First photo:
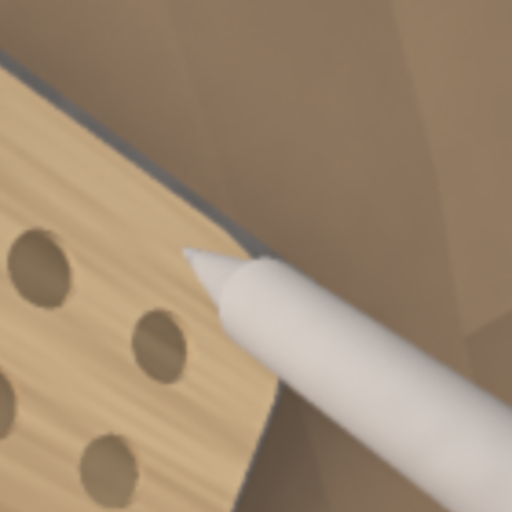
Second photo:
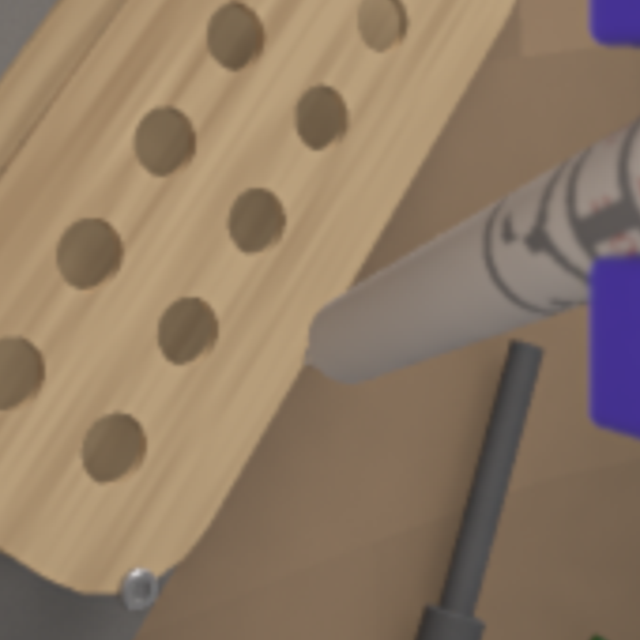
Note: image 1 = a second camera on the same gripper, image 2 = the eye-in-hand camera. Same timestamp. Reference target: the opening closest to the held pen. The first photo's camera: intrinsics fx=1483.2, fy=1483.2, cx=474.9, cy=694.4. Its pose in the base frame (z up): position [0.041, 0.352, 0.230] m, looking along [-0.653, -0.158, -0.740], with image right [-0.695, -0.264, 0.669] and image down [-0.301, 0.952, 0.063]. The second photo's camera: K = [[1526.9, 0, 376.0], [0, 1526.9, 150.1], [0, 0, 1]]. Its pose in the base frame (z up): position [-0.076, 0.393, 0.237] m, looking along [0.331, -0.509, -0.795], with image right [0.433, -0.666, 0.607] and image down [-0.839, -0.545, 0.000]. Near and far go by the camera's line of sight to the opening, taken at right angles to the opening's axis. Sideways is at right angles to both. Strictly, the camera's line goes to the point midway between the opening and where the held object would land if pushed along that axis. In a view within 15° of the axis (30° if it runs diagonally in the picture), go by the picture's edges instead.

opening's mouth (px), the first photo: [44, 268]
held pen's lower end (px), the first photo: [186, 251]
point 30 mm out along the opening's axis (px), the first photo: [154, 232]
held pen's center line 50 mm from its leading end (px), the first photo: [370, 381]
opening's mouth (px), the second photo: [188, 331]
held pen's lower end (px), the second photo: [306, 360]
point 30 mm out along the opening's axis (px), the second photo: [300, 352]
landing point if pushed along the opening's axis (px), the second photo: [169, 333]
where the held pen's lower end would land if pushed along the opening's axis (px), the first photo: [49, 292]
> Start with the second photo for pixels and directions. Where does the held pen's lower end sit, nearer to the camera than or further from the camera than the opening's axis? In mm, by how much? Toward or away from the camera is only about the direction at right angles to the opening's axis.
nearer, 3.1 mm
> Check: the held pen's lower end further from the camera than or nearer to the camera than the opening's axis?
nearer
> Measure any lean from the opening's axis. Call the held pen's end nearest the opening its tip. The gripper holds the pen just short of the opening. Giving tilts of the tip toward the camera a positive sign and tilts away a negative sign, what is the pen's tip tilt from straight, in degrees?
-24.3°
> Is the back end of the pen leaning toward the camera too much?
Yes
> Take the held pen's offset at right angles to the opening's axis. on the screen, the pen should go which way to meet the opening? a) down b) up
b
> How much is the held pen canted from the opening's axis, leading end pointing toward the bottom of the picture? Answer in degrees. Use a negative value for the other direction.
8.0
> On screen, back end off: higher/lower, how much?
Higher, 8.0°
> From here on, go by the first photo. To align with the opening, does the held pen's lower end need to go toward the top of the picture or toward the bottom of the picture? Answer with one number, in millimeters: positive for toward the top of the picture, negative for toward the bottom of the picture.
3.2
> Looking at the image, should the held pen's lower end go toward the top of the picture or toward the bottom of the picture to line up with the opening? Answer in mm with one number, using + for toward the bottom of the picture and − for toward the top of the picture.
-3.2
